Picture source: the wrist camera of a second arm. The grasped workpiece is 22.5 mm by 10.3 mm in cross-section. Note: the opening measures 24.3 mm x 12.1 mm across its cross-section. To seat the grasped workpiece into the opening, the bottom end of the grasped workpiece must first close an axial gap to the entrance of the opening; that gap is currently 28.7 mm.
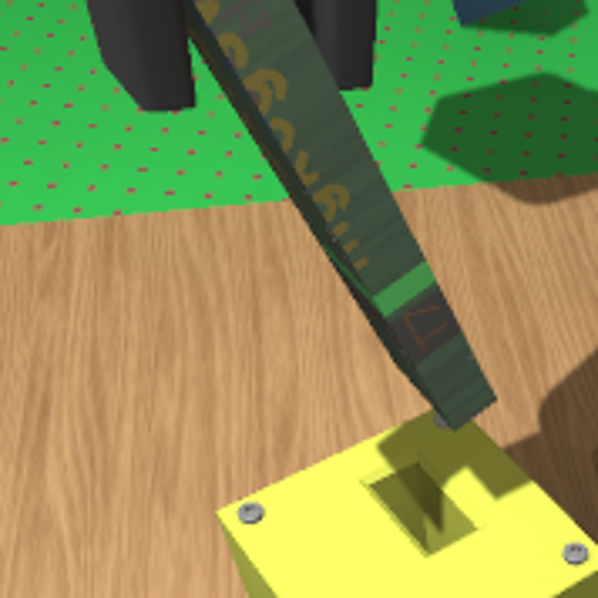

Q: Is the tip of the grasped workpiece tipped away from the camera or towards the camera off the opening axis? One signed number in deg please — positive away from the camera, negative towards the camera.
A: +8

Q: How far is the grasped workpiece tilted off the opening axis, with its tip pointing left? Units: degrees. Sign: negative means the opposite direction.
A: -17

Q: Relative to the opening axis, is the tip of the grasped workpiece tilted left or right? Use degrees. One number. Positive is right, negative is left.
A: +17

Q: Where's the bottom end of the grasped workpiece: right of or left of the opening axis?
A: right

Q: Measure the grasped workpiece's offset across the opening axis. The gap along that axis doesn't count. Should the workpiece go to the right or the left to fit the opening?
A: It should go to the left.

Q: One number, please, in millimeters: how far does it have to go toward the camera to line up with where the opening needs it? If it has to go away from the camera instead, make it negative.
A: +4.0 mm

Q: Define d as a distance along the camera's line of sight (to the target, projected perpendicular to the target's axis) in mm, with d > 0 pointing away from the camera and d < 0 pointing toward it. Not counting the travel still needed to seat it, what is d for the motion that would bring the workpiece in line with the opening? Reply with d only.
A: -4.0

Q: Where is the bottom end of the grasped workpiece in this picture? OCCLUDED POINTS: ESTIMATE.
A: [447, 384]

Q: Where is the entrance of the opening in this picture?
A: [422, 501]

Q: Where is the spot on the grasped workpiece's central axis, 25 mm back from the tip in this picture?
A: [397, 298]

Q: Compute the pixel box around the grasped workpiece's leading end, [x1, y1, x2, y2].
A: [402, 342, 493, 429]

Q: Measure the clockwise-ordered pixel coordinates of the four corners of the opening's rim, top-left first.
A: [367, 479], [415, 455], [477, 523], [428, 550]

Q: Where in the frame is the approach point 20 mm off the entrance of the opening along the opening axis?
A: [412, 434]

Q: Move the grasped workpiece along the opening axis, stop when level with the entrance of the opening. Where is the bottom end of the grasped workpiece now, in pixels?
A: [456, 483]
